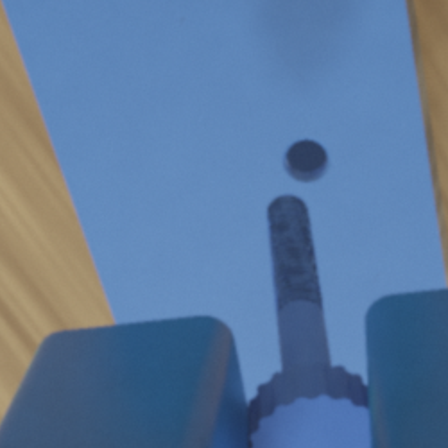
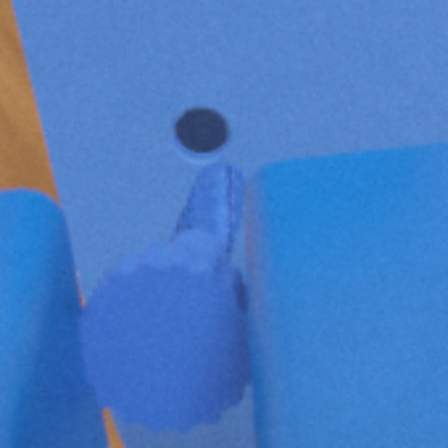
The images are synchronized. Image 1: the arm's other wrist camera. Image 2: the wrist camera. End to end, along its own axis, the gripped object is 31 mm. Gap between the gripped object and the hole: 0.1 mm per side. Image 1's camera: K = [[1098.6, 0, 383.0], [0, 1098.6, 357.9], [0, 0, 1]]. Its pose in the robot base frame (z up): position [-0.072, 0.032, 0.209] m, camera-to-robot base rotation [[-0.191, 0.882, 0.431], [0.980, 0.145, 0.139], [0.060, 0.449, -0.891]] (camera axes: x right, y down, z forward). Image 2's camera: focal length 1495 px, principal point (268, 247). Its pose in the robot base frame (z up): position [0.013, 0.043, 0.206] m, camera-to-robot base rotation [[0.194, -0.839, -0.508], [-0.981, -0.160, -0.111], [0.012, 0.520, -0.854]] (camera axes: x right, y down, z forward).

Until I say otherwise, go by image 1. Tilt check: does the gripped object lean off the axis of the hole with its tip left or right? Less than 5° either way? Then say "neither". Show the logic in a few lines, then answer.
Tip at (287, 211)
30 mm back along its center line: (315, 435)
If it were straight, that would be at (290, 403)
The difference has a component of 23.3 px right
At about 14.15 px/mm, that's 23.3 / 14.15 = 1.6 mm
Its back end leans asin(1.6 / 30) = 3° that way, so its tip points left
Answer: neither
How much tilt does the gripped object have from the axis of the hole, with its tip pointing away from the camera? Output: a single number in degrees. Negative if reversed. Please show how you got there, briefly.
Tip at (287, 211)
30 mm back along its center line: (315, 435)
If it were straight, that would be at (290, 403)
The difference has a component of 35.4 px away from the camera
At about 11.28 px/mm, that's 35.4 / 11.28 = 3.1 mm
Its back end leans asin(3.1 / 30) = 6° that way, so its tip points toward the camera
Answer: -6
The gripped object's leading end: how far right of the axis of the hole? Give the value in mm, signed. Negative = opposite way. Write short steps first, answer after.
Tip at (287, 211), hole at (306, 160)
Gap along the axis ≈ 11.2 mm
Pushed straight in, it lands at (286, 162)
Its miss has a component of 20.4 px left
Scale that way ≈ 9.93 px/mm
Offset = 20.4 / 9.93 = 2.1 mm
Answer: -2.1
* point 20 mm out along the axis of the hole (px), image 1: (311, 255)
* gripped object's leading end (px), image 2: (221, 187)
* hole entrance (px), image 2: (200, 135)
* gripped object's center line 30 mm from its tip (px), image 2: (168, 342)
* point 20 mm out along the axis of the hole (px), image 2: (185, 238)
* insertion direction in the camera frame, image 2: [0.01, -0.41, 0.91]
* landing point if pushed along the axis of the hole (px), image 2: (227, 134)
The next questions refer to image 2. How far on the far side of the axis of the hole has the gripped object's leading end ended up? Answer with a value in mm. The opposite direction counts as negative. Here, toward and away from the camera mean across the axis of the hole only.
-0.4
